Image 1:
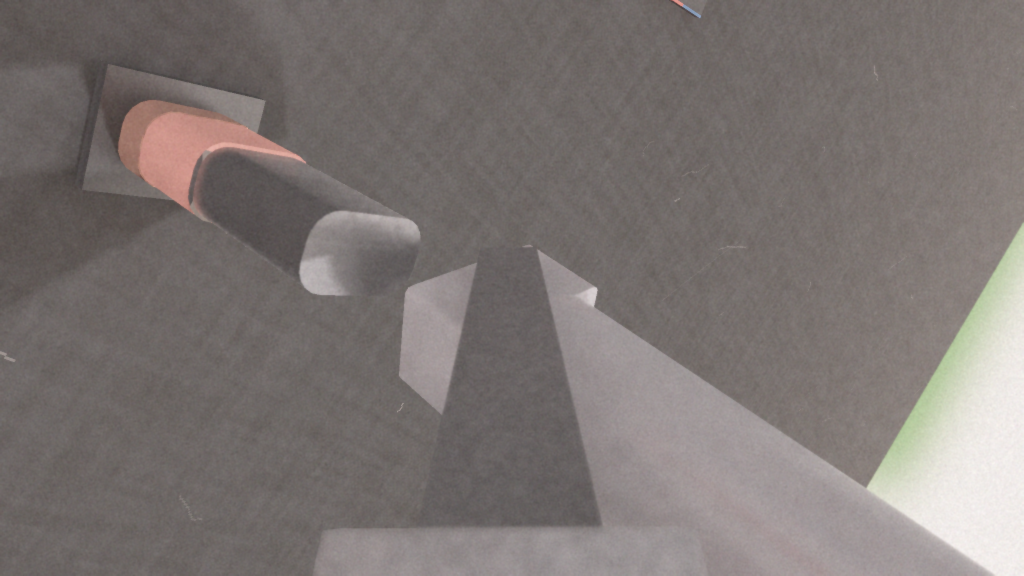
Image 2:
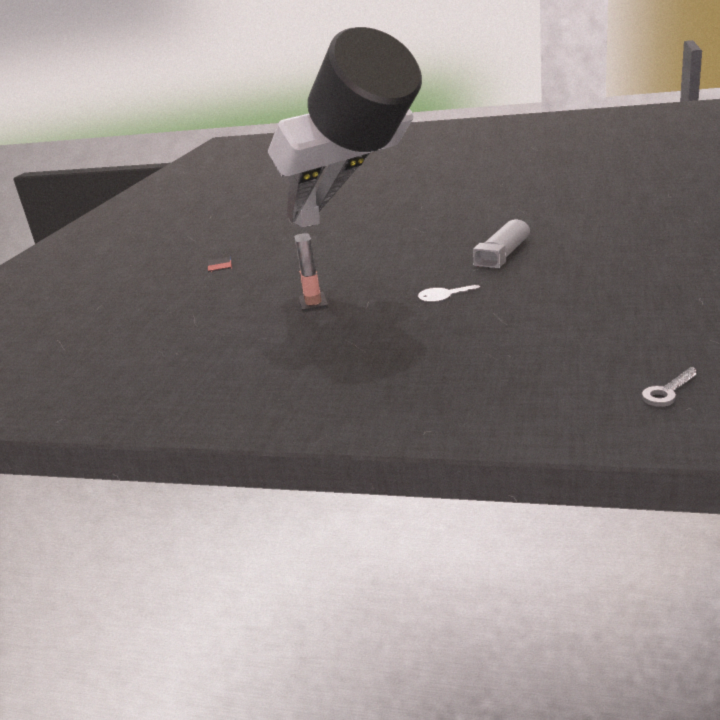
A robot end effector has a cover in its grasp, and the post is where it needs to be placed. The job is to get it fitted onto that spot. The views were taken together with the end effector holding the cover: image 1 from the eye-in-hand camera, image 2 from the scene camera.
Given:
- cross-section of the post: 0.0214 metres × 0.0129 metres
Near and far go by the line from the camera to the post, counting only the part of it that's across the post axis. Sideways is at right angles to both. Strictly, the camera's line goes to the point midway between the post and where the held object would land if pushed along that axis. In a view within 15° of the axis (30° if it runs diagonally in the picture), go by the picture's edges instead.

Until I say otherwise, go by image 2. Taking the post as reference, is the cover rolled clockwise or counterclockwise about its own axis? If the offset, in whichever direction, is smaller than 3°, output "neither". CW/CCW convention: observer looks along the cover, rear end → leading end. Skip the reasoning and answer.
Counterclockwise

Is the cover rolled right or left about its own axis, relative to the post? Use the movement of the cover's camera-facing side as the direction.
Right

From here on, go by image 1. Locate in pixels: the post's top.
x=363, y=255

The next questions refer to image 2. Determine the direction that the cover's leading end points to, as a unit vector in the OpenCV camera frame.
[0.03, 0.89, 0.45]

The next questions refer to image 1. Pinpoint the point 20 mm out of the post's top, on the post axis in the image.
x=452, y=310

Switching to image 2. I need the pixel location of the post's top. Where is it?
x=302, y=237

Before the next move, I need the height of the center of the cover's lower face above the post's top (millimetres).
7.9 mm

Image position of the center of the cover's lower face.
x=304, y=222

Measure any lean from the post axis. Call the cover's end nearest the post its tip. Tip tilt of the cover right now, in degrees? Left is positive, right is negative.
+5°

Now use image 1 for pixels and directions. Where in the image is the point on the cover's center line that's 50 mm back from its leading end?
x=721, y=503

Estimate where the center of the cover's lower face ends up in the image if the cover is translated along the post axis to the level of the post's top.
x=434, y=289

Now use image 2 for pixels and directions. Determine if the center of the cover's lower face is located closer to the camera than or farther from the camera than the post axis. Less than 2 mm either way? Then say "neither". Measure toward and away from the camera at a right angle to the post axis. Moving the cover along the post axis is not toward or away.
Farther

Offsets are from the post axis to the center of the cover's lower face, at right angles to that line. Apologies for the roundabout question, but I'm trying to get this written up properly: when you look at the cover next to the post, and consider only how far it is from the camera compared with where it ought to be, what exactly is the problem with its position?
It's too far from the camera

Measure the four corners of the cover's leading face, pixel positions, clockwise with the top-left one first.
x=289, y=220, x=306, y=217, x=320, y=223, x=302, y=227

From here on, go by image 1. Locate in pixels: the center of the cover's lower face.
x=466, y=309

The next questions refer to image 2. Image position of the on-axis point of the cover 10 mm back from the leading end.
x=303, y=210

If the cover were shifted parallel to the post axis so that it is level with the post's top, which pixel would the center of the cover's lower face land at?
x=306, y=230

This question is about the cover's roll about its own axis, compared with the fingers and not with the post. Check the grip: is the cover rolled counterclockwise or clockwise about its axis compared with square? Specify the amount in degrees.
Clockwise, 7°
